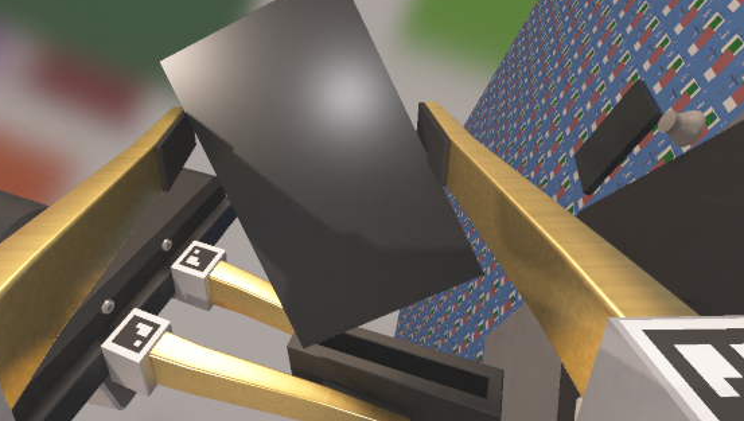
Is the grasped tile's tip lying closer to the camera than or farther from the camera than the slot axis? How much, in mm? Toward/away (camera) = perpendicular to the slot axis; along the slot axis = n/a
Farther, 0.6 mm
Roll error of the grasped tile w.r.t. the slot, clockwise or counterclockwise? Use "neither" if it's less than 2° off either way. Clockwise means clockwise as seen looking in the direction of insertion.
Counterclockwise
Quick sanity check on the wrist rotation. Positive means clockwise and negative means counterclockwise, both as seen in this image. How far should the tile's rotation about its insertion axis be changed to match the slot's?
24°
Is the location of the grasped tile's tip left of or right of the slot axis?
Right
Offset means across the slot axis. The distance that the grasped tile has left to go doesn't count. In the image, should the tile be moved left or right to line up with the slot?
Left
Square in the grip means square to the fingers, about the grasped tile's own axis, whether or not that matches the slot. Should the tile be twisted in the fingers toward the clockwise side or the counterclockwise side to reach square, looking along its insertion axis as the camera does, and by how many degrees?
the counterclockwise side, 6 degrees
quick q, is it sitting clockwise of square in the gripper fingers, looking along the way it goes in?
yes
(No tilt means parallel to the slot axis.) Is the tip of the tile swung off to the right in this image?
Yes.
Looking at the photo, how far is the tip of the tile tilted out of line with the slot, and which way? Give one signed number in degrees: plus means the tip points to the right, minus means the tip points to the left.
24°
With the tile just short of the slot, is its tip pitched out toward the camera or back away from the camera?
Out toward the camera
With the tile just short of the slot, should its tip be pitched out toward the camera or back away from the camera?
Back away from the camera
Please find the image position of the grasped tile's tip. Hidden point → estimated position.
(390, 307)
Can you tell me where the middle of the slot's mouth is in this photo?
(389, 356)
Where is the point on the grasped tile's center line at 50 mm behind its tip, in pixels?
(318, 160)
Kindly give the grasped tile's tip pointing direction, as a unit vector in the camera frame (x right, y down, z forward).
[0.44, 0.90, 0.04]
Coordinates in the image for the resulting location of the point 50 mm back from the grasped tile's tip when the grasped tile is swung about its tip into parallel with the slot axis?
(386, 166)
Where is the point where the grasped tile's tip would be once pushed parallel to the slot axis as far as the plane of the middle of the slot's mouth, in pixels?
(392, 355)
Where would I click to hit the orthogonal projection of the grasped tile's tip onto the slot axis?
(388, 309)
